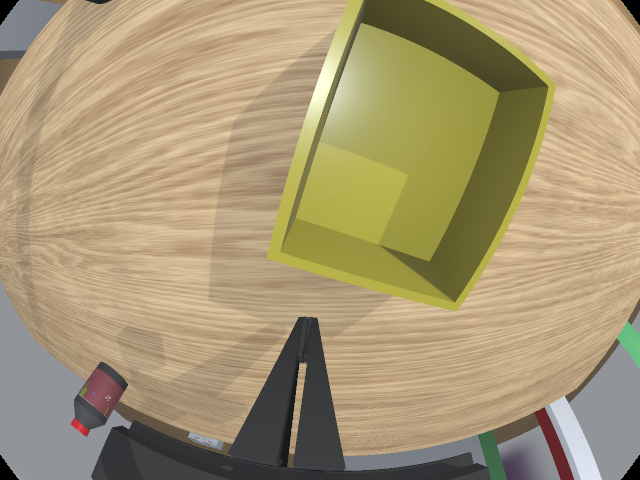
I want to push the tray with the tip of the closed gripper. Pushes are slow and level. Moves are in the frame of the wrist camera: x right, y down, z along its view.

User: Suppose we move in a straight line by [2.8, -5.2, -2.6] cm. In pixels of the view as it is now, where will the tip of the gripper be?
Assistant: [372, 219]

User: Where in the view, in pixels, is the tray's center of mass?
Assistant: [414, 147]

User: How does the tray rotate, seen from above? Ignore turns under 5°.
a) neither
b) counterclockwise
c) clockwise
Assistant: a

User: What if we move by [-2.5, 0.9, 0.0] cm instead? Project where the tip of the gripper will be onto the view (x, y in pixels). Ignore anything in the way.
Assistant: [263, 335]

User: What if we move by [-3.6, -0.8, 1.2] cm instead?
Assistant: [248, 299]

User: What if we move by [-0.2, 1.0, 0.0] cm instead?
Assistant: [304, 337]

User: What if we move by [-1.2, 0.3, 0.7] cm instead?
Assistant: [287, 322]
